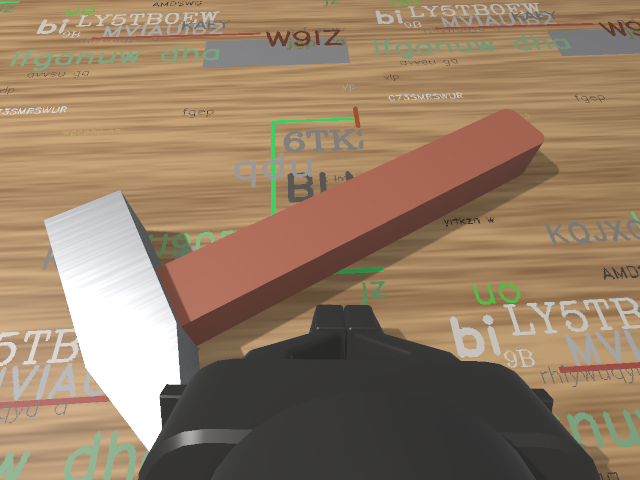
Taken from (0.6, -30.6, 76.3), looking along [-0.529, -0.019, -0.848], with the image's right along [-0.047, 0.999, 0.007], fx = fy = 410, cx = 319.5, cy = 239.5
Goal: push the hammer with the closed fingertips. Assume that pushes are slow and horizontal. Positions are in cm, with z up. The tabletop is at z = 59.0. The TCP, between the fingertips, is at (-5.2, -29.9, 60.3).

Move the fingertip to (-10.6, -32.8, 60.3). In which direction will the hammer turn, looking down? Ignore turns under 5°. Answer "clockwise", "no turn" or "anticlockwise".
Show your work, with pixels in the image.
The push goes from (343, 328) to (283, 215).
In the image, it goes mostly up.
The center of mass is at (158, 303).
The push's line passes right of the center of mass.
Pushing up, right of the center of mass, turns it counterclockwise.
Answer: anticlockwise

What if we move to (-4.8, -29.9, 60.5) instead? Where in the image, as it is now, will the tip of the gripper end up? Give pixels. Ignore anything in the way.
(343, 335)

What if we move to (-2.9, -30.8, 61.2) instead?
(317, 378)
